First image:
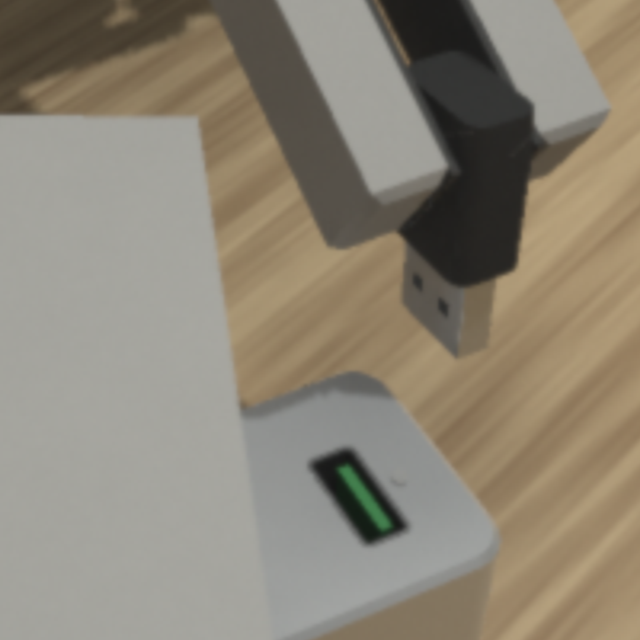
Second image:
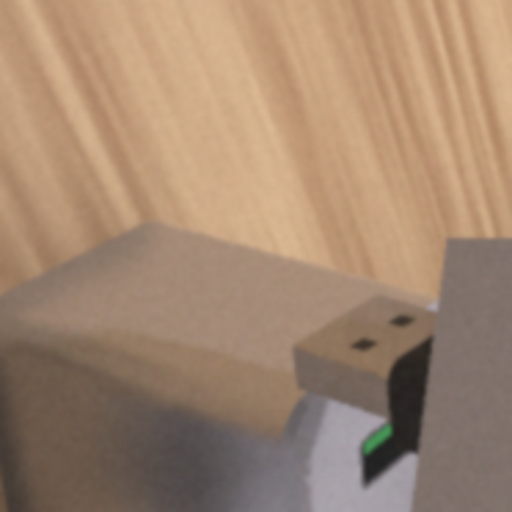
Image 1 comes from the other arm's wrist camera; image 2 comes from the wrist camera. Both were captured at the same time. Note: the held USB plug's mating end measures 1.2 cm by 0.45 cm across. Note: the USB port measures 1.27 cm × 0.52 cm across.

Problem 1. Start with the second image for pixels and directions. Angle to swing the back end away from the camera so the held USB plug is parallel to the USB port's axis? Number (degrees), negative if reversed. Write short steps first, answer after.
Leading end at (337, 339)
10 mm back along its center line: (423, 367)
If it were straight, that would be at (428, 366)
The difference has a component of 4.7 px nearer to the camera
At about 5.62 px/mm, that's 4.7 / 5.62 = 0.8 mm
Its back end leans asin(0.8 / 10) = 5° that way, so its leading end points further from the camera
Answer: 5
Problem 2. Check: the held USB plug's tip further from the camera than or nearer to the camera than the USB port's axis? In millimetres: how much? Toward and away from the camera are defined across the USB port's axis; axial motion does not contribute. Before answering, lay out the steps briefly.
The second image: leading end at (337, 339), USB port at (397, 437)
The first image: leading end at (443, 325), USB port at (357, 495)
Let g be the gap along the axis, d the offset away from the second image's camera, and s the offset downward in the second image
s ≈ -7.4 mm
In the second image it looks -8.0 mm out along the axis: 0.87 g + 0.5 d + 0.01 s = -8.0
In the first image it looks 21.0 mm out along the axis: 0.62 g - 0.78 d + 0.03 s = 21.0
Solving: g = 4.5 mm, d = -23.6 mm
Answer: 23.6 mm nearer
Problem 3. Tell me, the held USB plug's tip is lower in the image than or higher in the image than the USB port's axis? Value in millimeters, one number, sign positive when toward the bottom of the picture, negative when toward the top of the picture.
-7.4
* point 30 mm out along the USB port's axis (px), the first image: (374, 303)
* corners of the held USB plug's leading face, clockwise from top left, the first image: (399, 303), (431, 292), (488, 349), (455, 361)
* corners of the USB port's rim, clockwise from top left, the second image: (361, 444), (429, 390), (431, 431), (364, 486)
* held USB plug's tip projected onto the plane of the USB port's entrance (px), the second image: (298, 328)
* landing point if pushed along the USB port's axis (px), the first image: (439, 351)
